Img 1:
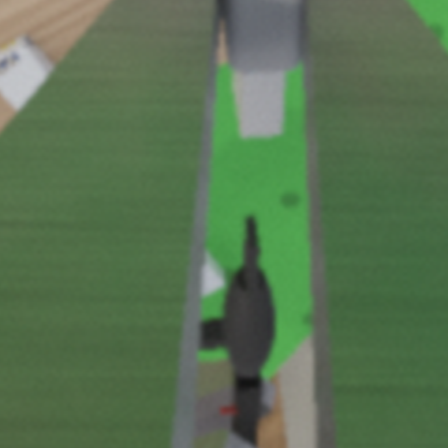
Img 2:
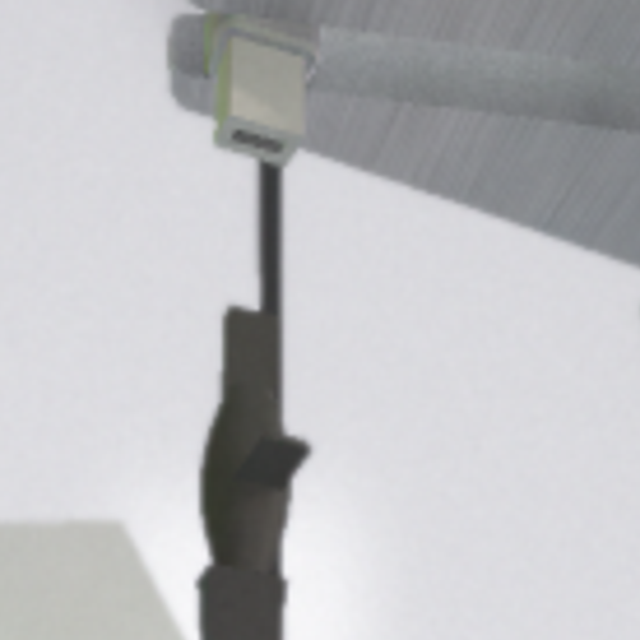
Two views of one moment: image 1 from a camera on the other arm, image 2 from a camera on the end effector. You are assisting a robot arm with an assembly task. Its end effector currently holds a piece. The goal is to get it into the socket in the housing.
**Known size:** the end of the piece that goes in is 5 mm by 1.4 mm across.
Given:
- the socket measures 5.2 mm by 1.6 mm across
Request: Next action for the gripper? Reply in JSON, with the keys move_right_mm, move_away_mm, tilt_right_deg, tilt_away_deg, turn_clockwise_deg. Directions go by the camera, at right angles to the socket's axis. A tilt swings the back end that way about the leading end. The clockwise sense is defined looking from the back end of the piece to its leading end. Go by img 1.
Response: {"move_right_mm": 0.0, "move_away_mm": 0.0, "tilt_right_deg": 0, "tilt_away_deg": 0, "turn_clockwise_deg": 0}
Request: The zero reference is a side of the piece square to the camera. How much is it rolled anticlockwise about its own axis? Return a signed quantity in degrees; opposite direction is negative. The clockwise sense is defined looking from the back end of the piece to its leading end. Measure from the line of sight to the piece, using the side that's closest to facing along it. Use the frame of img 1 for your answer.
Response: -9
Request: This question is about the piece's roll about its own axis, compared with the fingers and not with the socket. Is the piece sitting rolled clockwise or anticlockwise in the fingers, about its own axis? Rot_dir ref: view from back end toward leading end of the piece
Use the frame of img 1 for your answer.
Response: clockwise
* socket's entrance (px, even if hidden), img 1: (257, 108)
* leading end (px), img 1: (252, 231)
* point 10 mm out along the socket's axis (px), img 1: (254, 171)
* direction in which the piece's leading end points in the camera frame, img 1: [0.03, -0.80, -0.60]
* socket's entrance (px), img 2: (258, 141)
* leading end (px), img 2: (251, 314)
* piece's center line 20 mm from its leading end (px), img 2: (245, 500)
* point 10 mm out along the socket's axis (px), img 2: (255, 223)
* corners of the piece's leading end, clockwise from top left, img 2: (228, 303), (278, 315), (273, 324), (223, 312)
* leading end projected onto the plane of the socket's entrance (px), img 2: (257, 141)
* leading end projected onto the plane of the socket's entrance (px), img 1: (257, 108)
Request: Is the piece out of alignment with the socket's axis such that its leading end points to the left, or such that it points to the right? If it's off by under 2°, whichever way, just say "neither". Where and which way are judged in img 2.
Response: neither
